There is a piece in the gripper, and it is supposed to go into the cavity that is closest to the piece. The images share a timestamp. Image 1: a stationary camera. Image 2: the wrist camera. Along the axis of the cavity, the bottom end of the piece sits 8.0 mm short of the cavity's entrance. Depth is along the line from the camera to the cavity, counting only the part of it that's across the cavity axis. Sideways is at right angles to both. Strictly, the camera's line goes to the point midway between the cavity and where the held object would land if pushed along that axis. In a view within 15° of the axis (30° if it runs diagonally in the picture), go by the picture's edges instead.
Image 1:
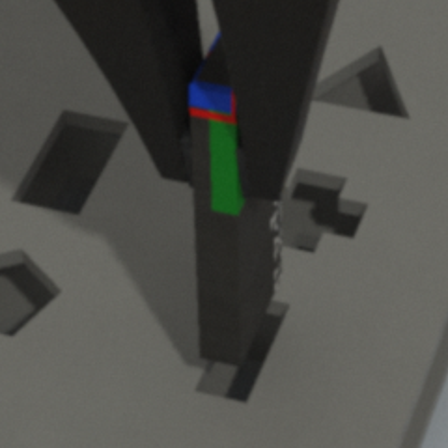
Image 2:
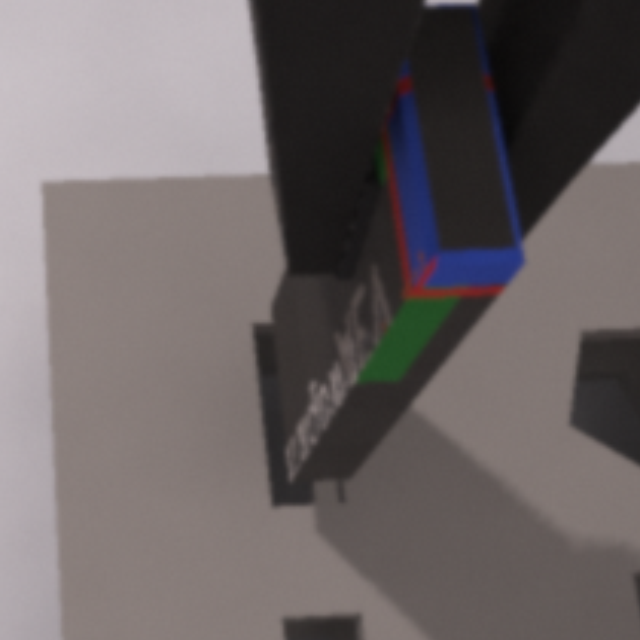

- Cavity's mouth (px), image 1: (243, 346)
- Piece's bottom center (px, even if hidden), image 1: (241, 320)
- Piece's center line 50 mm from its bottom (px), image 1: (237, 136)
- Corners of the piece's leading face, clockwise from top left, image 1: (244, 275), (276, 282), (237, 366), (205, 359)
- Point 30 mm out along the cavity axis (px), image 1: (240, 242)
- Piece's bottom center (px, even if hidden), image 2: (308, 393)
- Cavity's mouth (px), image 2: (297, 411)
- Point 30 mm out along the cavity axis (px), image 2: (338, 336)
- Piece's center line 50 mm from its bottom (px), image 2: (392, 238)
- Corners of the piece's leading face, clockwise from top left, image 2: (276, 314), (321, 313), (342, 475), (294, 477)
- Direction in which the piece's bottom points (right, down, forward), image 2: [-0.05, 0.33, 0.94]
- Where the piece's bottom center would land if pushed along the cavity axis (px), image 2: (298, 410)
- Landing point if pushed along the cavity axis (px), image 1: (242, 346)
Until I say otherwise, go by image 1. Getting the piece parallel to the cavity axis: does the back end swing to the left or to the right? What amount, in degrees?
0 deg
